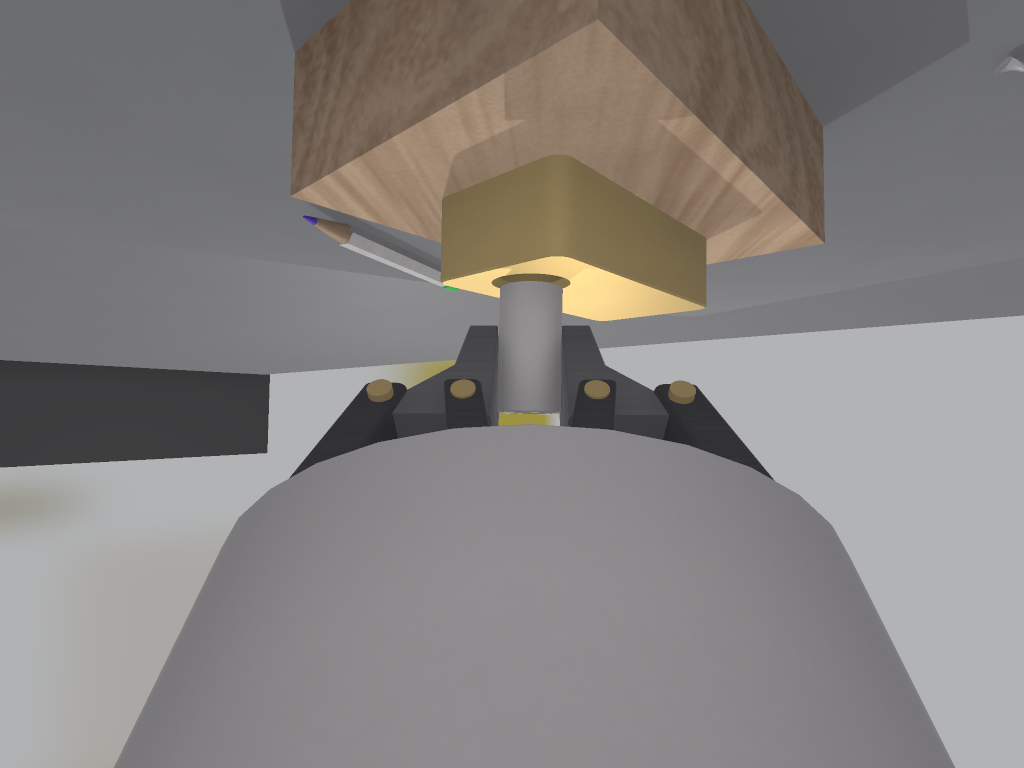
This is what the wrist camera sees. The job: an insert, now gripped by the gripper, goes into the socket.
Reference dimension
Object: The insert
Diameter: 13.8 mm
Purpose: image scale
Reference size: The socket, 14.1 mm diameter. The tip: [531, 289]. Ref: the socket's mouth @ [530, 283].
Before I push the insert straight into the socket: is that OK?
Yes. It's lined up and straight, so push it straight in.
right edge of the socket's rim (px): [563, 283]
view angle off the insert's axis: 75 deg
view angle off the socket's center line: 77 deg
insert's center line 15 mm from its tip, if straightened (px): [530, 357]
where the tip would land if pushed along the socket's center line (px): [531, 283]
